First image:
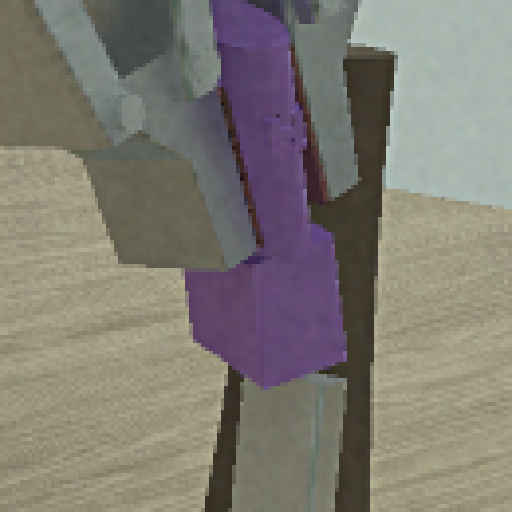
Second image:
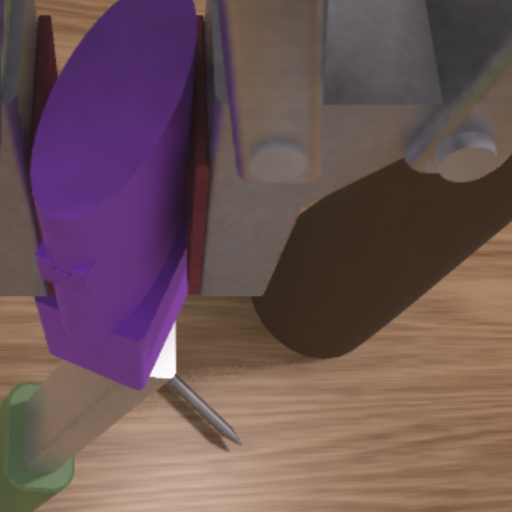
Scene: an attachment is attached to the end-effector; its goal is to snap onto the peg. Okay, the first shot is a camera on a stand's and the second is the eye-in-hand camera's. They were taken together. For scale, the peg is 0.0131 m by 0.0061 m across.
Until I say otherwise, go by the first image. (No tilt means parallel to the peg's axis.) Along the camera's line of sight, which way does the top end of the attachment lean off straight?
Toward the camera

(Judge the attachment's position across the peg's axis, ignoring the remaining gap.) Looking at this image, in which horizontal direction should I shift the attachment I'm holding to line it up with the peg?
To the right.

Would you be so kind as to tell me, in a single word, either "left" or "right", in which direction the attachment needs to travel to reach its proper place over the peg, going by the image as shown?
right

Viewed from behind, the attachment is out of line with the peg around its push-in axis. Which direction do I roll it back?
Counterclockwise

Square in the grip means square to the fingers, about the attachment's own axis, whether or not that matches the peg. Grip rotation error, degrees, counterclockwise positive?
-24°

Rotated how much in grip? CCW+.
-24°

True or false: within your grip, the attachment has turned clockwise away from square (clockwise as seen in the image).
True

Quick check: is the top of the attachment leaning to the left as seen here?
Yes.

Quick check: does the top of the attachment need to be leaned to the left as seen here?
No.

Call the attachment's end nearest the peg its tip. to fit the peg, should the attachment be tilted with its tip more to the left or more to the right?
left

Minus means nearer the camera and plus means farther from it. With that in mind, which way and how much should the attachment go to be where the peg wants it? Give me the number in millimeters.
+2.8 mm

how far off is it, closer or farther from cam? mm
closer, 2.8 mm
